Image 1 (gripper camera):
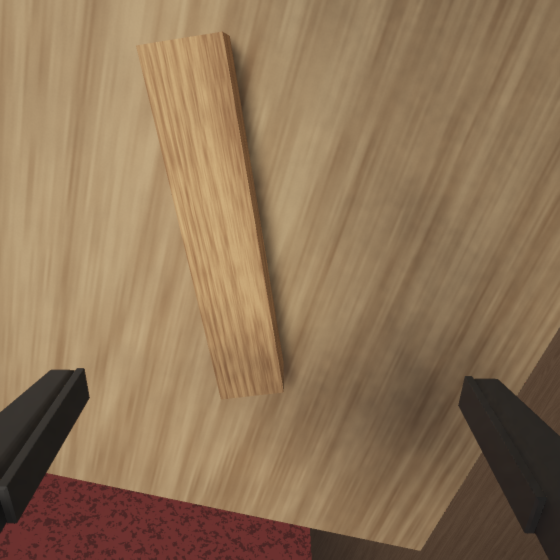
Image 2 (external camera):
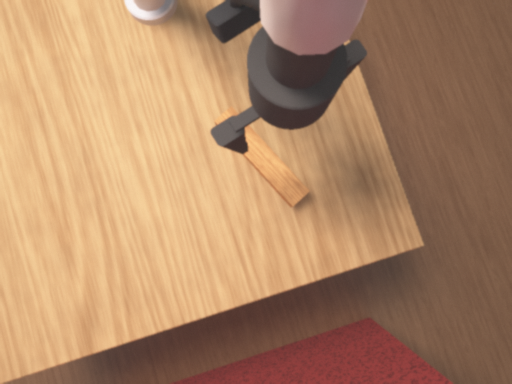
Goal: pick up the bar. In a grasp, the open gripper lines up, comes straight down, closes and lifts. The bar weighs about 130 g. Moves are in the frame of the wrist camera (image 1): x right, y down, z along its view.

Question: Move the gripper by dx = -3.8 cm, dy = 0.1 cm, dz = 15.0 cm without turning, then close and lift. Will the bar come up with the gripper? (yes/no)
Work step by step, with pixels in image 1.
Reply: Open fingertips: (125, 330) and (303, 334)
Their height above the table: 1.0 cm
Way in: clear.
The fingers overlap it by 2.1 cm from their tips.
Width at the pads: 3.7 cm
Once gripped, the pads press on it head-on.
Weight: about 130 g
Center of mass: (224, 236), 6.4 cm horizontally from the middle of where it's gripped
The pads can hold that.
Answer: yes

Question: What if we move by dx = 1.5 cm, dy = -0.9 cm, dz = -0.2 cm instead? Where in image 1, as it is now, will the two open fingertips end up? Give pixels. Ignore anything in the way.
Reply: (138, 351) and (515, 359)

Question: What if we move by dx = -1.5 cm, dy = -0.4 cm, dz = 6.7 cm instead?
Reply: (116, 339) and (366, 345)

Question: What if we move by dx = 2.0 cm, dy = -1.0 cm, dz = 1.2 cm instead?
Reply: (165, 344) and (508, 351)

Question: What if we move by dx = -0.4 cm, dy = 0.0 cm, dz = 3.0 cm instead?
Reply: (111, 364) and (418, 370)

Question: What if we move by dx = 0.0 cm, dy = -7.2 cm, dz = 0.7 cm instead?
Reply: (97, 141) and (452, 150)

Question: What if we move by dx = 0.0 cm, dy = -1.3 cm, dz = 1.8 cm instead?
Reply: (109, 331) and (440, 339)

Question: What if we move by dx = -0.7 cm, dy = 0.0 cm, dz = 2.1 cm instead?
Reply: (92, 369) and (416, 375)

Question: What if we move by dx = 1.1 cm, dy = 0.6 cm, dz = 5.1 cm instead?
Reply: (166, 370) and (438, 376)
